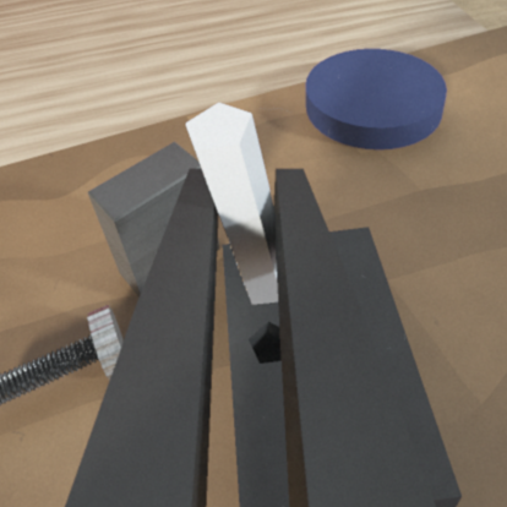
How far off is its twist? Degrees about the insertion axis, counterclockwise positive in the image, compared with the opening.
-4.5
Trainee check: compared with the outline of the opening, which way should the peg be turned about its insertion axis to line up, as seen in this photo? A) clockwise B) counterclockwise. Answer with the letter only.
B
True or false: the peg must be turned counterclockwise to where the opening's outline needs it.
True
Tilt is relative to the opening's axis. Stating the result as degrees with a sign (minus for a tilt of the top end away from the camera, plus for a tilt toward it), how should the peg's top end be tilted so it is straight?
-3.9°
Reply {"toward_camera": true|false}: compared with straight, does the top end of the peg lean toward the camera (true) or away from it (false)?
{"toward_camera": true}
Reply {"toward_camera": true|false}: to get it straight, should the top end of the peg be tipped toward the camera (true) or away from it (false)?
{"toward_camera": false}
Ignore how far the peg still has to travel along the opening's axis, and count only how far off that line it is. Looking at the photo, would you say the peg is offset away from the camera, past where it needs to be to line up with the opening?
Yes
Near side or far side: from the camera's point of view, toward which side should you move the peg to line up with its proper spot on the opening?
Near side
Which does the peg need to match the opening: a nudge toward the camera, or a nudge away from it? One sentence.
It needs a nudge toward the camera.
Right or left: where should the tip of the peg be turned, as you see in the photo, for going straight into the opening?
left
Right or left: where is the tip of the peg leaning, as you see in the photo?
right
